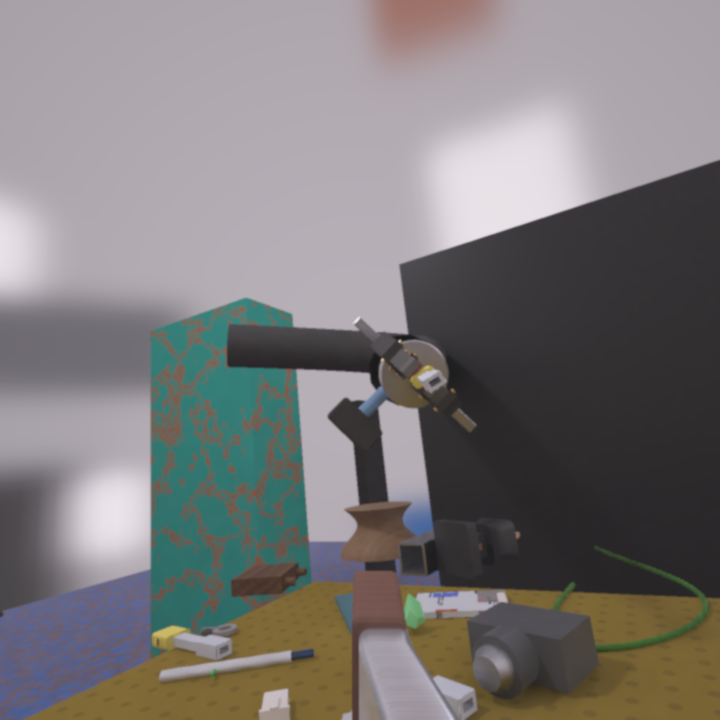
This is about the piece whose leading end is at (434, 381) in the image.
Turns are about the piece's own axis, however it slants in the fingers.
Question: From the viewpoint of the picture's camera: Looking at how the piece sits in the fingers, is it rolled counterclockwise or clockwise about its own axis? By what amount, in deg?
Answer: clockwise, 14.6 degrees
